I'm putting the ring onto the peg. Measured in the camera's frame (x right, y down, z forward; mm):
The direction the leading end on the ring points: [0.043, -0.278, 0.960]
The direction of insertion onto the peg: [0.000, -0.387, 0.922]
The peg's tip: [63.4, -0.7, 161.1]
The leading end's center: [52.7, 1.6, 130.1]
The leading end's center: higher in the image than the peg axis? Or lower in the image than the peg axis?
higher

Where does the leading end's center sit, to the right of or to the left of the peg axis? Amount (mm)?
left, 11 mm

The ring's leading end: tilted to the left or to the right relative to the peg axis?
right

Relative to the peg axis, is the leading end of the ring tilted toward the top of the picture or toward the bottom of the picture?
down
